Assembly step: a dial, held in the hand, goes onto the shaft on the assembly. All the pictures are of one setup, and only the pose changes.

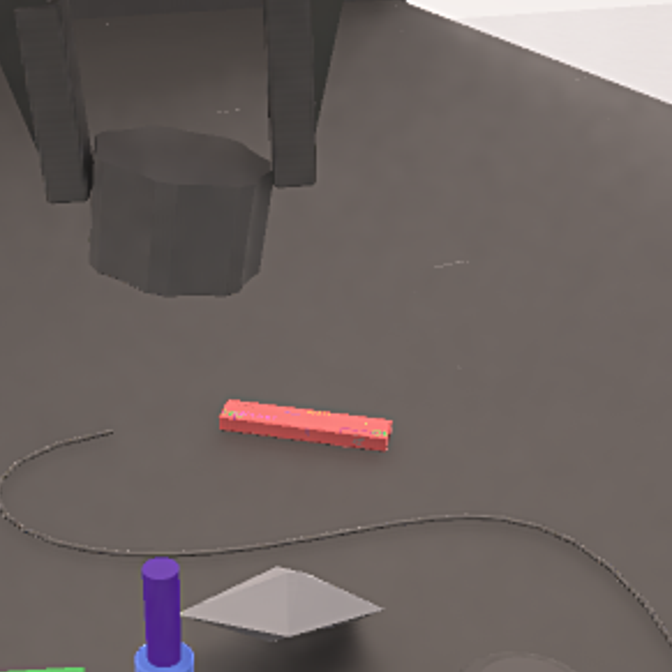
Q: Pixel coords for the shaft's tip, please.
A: (160, 568)
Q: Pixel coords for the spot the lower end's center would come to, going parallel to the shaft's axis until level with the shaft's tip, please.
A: (181, 567)

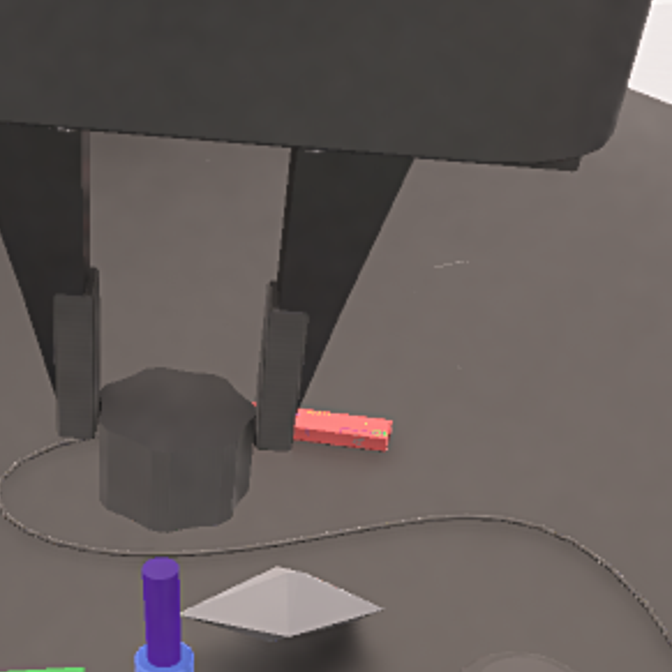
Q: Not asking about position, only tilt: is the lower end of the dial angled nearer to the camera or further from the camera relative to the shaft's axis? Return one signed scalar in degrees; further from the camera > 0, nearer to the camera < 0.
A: 3
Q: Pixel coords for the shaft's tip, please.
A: (160, 568)
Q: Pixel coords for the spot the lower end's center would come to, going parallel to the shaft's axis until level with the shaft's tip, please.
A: (174, 570)
